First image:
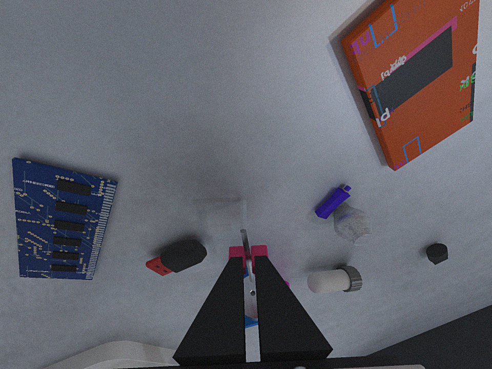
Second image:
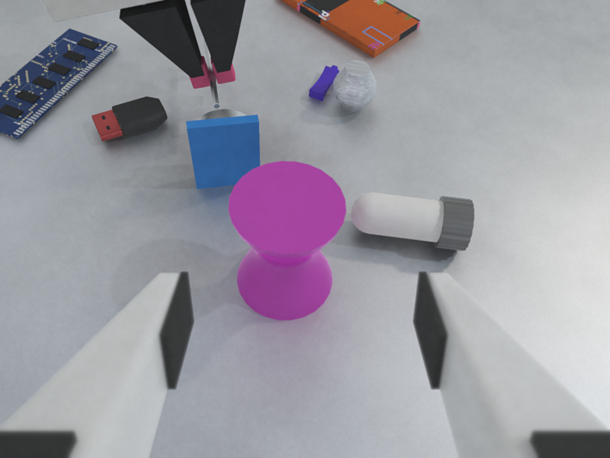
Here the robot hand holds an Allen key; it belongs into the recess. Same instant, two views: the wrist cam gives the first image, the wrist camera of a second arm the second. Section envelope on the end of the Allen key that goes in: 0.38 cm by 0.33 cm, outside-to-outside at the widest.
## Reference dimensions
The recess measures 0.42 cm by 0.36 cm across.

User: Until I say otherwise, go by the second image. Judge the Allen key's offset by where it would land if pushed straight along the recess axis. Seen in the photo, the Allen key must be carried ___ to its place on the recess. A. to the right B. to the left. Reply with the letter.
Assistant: B

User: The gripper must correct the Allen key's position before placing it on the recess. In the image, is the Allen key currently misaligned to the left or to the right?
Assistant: To the right

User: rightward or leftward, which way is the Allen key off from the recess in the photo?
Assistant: rightward

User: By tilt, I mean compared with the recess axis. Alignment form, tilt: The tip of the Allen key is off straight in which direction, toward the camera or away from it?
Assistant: The tip is off straight by 2° toward the camera.

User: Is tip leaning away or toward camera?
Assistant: toward
